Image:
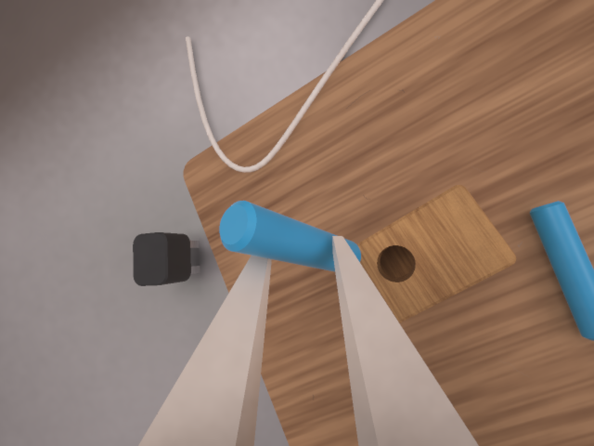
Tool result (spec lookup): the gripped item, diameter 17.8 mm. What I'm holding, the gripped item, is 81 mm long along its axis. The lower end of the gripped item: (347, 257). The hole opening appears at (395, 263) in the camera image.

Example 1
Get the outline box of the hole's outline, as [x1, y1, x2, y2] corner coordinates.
[377, 245, 415, 282]

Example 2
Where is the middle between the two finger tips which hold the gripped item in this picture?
(302, 241)

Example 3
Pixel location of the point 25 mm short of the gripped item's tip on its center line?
(322, 250)

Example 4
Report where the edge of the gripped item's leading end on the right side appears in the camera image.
(359, 256)

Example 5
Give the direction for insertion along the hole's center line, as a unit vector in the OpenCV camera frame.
[0.31, 0.08, 0.95]

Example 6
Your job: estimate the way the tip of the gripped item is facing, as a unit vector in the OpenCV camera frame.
[0.60, 0.22, 0.77]

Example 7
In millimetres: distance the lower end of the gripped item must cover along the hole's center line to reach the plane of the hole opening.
Hard to tell when looking along the axis: roughly 10 to 29 mm. A look from the side would help.

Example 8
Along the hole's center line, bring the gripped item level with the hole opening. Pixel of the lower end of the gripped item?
(351, 256)

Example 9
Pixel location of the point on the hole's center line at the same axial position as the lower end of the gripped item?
(395, 265)

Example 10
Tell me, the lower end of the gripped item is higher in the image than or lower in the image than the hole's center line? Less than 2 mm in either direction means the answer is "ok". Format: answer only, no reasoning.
higher

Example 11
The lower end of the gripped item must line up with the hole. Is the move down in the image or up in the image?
down

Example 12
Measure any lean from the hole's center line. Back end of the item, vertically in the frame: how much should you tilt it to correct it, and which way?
9°, down

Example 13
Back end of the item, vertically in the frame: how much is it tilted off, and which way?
9°, up

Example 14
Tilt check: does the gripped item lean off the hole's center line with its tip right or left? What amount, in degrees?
19° right

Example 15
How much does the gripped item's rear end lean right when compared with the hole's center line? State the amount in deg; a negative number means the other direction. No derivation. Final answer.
-19
